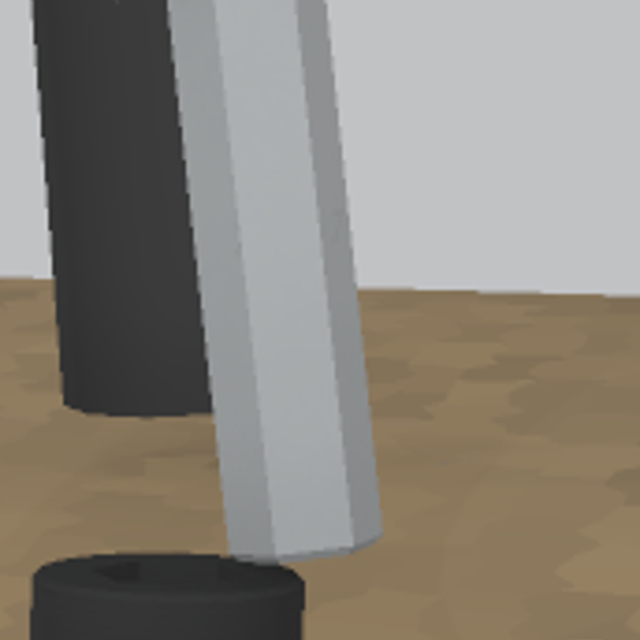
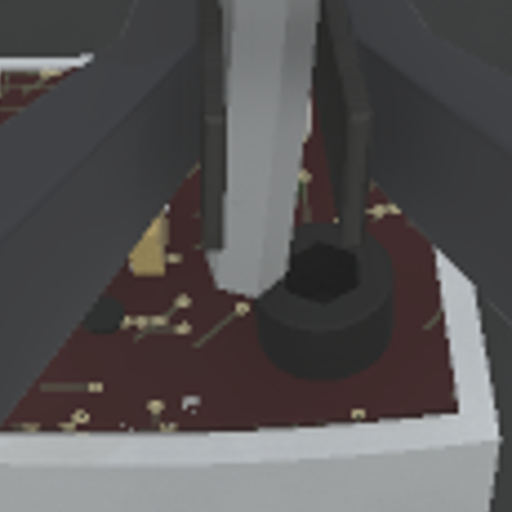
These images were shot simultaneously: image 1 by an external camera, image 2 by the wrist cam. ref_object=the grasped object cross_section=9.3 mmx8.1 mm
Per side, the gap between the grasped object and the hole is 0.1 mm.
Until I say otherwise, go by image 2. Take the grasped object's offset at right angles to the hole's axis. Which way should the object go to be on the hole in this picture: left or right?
right
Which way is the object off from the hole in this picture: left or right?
left
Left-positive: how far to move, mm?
-8.6 mm
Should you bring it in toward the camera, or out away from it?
In toward the camera
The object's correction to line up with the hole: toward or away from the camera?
Toward
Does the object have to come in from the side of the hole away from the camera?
Yes
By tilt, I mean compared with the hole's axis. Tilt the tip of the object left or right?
Right
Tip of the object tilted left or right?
Left
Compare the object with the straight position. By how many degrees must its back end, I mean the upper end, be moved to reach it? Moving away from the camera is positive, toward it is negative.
+6°
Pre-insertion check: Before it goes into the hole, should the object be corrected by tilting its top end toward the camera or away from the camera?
Its top end should be tilted 6° away from the camera.
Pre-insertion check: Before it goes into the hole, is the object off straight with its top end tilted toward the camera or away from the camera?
Its top end is tilted 6° toward the camera.
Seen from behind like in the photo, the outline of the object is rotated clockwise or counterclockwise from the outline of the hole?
counterclockwise
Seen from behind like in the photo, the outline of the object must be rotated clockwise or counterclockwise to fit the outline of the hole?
clockwise
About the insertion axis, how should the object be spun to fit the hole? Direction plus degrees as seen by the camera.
CW 14°
